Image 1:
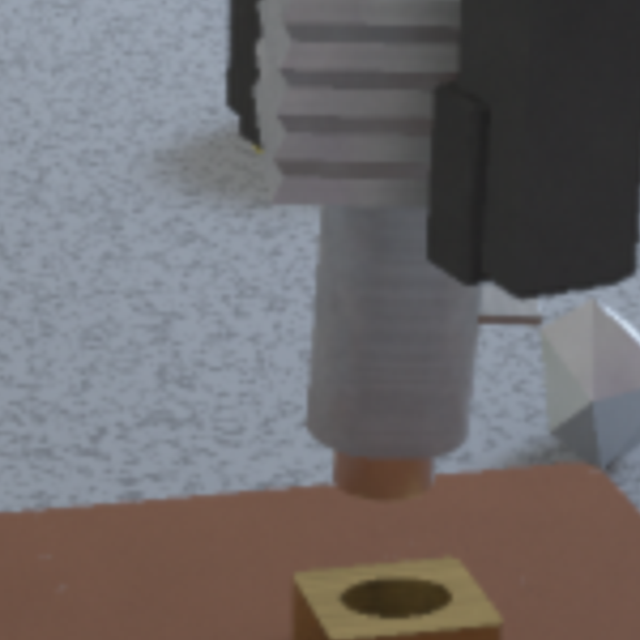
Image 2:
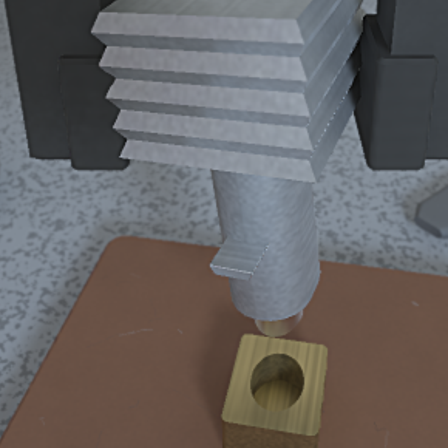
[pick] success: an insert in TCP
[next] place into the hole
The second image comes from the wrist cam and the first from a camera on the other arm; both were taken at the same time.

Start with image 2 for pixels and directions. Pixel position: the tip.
(280, 313)
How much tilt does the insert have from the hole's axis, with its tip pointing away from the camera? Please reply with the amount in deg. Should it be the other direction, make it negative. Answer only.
-0.9
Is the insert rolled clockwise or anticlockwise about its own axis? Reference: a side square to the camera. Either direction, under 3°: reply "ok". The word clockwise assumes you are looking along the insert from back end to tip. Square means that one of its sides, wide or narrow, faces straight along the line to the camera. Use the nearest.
clockwise
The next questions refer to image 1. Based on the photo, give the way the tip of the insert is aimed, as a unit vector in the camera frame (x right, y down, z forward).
[-0.04, 0.89, 0.45]
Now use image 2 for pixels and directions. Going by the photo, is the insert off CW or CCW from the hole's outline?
It's off 11.0° CW.
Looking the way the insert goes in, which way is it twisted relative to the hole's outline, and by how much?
Clockwise, 11.0°
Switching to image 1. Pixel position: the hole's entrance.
(396, 597)
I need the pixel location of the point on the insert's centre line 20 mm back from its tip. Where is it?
(399, 281)
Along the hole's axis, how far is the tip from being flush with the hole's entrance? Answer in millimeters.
11.5 mm
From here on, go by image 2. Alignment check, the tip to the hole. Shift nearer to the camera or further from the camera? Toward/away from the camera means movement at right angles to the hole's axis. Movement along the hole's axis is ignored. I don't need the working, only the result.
nearer
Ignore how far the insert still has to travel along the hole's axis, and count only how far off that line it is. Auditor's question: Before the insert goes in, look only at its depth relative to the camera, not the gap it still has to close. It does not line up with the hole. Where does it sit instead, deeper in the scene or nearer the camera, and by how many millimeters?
Deeper in the scene, 1.8 mm
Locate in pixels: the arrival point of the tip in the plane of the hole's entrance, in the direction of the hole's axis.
(278, 371)
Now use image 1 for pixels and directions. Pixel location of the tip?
(382, 482)
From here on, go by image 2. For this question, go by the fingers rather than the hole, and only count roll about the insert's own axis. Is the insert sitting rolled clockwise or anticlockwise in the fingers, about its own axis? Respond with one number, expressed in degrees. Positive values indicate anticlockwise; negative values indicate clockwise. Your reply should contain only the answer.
-21.9
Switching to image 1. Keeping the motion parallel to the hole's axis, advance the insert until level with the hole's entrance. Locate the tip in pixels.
(377, 599)
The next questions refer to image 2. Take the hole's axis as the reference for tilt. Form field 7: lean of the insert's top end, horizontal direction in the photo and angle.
Left, 6.7°
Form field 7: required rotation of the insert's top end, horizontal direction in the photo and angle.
Right, 6.7°
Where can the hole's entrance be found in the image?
(277, 381)
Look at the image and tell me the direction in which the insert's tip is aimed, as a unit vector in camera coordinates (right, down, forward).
[0.12, 0.89, 0.44]
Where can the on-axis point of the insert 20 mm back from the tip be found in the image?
(265, 197)
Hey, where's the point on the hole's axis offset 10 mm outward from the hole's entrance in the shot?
(278, 331)
